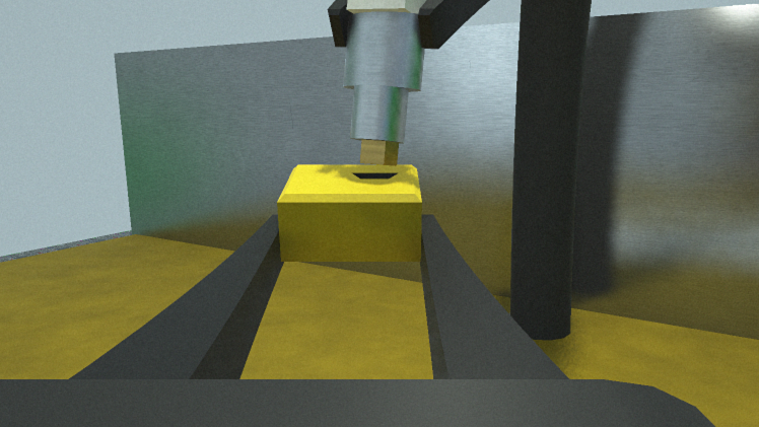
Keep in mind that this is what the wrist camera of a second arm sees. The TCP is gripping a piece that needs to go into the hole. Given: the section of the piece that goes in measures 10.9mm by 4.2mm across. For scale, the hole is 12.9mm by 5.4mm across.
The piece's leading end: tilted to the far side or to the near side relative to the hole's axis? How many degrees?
16° to the near side
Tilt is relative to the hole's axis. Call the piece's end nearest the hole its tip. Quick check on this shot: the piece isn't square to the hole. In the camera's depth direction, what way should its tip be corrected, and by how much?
Away from the camera, 16°
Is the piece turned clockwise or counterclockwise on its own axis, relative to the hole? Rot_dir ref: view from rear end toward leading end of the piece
clockwise
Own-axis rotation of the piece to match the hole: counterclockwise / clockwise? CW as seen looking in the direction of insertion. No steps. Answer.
counterclockwise
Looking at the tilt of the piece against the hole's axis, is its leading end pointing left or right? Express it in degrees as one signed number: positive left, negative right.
5
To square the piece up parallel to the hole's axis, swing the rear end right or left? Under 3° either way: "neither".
left
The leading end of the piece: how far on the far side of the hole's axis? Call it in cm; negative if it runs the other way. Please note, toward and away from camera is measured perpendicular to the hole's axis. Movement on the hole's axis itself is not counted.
-0.2
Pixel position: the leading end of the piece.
x=374, y=164
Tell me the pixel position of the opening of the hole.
x=374, y=175
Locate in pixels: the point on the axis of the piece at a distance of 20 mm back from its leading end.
x=381, y=87
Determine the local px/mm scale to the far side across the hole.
1.1
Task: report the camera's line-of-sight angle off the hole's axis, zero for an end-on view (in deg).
73
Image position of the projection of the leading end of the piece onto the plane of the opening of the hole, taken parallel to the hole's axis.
x=375, y=177
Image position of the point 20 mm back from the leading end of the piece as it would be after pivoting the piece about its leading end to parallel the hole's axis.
x=374, y=87
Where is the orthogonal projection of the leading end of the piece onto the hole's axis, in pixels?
x=374, y=162
